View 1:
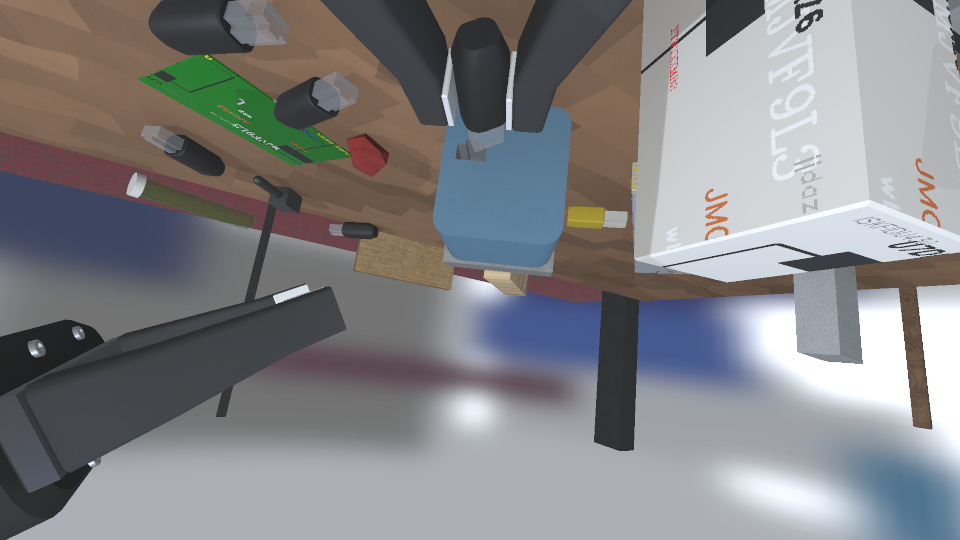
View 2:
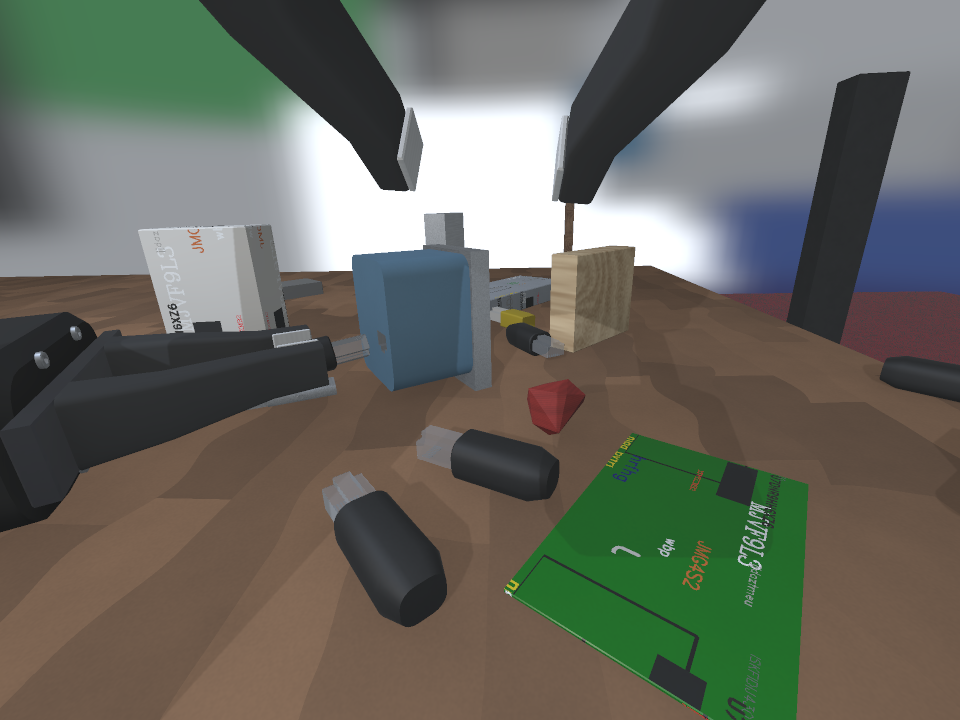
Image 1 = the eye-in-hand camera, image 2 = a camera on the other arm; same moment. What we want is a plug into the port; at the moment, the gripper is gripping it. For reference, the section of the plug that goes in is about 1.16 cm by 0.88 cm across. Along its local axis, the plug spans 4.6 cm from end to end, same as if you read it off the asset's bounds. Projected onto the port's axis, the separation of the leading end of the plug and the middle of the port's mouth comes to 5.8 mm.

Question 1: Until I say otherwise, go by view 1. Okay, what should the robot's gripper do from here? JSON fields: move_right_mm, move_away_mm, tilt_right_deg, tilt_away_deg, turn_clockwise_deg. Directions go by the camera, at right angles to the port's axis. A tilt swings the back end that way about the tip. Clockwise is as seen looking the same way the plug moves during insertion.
{"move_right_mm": -6.3, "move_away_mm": -0.5, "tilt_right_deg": -1, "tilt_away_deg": -4, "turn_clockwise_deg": 28}
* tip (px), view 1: x=486, y=140
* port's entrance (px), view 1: x=471, y=152
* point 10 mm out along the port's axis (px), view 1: x=469, y=138
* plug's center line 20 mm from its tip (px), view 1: x=483, y=103
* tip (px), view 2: x=365, y=343
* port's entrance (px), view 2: x=381, y=340
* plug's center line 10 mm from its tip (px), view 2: x=343, y=349
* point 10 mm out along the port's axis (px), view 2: x=359, y=344
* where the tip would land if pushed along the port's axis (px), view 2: x=378, y=341
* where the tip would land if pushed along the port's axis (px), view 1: x=487, y=148

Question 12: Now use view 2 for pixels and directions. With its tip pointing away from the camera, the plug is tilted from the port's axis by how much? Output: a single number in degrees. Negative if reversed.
-1

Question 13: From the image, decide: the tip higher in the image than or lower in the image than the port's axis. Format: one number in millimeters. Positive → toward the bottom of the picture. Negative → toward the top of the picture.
0
